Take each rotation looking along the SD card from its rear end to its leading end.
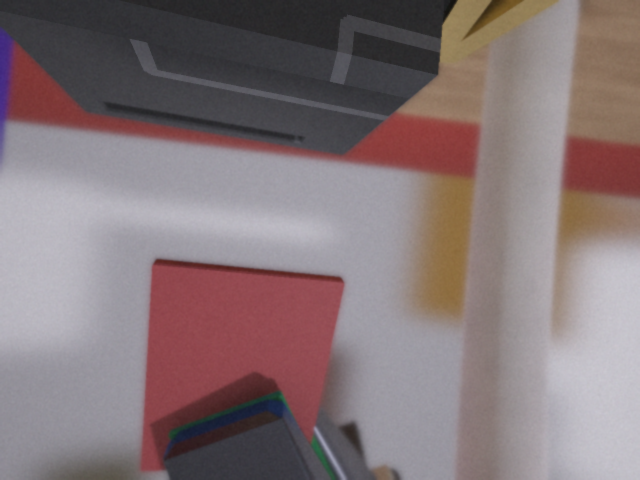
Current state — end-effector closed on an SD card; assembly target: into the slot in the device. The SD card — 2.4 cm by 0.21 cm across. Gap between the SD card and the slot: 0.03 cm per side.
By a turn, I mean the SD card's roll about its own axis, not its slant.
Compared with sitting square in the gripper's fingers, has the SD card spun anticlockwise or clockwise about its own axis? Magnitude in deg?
6° clockwise

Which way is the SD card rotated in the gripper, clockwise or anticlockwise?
clockwise
